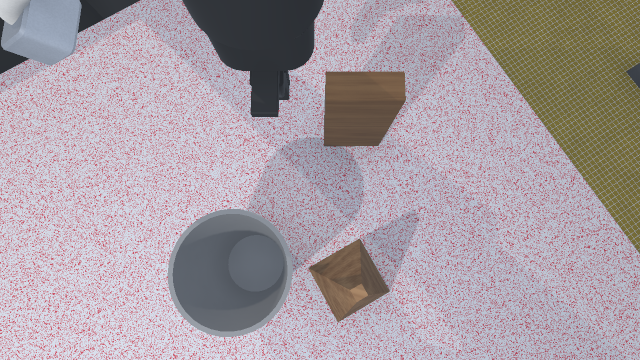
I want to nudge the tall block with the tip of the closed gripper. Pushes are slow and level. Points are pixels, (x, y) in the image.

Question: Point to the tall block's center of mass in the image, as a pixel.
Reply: [356, 115]
